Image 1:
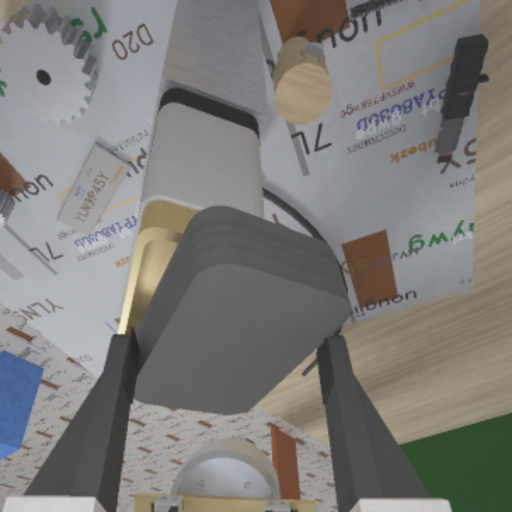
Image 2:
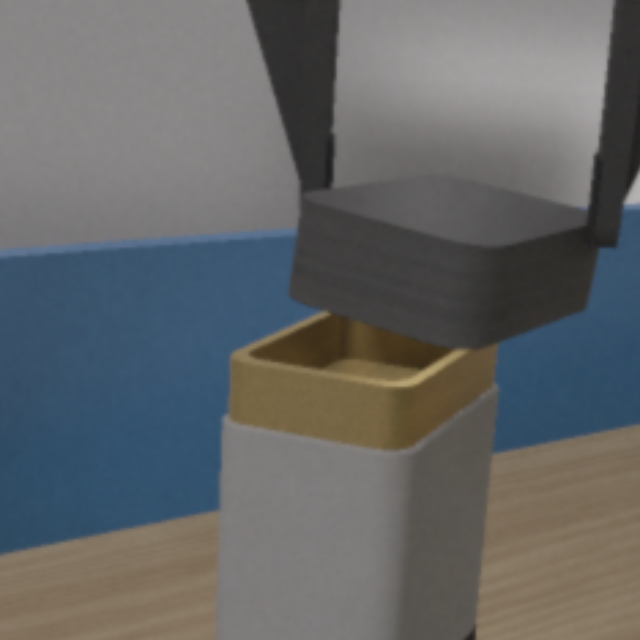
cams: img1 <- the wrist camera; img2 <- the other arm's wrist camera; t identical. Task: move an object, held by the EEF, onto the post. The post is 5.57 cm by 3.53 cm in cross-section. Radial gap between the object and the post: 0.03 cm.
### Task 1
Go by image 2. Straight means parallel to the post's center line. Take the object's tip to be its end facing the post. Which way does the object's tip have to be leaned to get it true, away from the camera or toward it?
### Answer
Toward

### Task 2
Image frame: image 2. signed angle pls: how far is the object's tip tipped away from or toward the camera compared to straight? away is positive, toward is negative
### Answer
+2°

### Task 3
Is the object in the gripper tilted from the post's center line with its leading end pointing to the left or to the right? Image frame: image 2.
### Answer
Left

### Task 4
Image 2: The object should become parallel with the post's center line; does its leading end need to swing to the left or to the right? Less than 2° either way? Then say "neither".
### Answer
Right

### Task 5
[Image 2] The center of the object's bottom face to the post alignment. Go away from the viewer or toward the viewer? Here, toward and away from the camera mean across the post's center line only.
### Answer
Toward

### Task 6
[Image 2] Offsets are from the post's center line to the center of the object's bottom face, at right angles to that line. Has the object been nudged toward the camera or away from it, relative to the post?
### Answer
Away from it

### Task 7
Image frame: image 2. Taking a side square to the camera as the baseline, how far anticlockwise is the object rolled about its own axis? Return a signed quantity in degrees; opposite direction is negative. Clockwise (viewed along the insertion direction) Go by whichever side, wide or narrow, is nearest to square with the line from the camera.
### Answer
-25

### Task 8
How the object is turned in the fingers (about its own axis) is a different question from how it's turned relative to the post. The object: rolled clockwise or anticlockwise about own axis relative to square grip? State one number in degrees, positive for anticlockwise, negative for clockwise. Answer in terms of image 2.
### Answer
-26

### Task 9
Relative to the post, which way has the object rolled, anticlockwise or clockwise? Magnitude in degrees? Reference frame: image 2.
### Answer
Clockwise, 8°

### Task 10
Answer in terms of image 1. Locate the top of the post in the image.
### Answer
x=182, y=309

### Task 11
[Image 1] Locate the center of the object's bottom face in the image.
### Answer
x=223, y=305

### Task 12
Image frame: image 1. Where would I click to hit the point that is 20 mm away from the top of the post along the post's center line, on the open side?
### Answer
x=178, y=361

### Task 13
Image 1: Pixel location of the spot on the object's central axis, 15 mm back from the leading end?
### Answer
x=228, y=347

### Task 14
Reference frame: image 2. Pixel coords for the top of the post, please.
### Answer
x=372, y=341

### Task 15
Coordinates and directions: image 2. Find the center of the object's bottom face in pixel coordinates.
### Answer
x=443, y=301

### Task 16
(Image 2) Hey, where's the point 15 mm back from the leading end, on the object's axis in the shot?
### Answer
x=458, y=224

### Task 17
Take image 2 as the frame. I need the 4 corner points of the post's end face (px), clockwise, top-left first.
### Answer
x=219, y=358, x=343, y=302, x=505, y=326, x=407, y=390

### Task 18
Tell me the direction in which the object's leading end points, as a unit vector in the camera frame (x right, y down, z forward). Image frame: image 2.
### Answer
[-0.16, 0.92, 0.36]

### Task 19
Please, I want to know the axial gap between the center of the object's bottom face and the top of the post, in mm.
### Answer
6.7 mm

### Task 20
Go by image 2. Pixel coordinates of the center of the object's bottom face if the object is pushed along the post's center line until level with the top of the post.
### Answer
x=441, y=335

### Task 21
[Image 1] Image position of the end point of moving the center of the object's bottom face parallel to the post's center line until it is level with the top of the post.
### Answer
x=223, y=288

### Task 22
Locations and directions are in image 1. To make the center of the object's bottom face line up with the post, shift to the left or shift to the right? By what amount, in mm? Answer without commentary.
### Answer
Left, 12.1 mm

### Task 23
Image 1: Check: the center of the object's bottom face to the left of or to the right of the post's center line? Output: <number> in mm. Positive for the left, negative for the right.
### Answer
-12.1
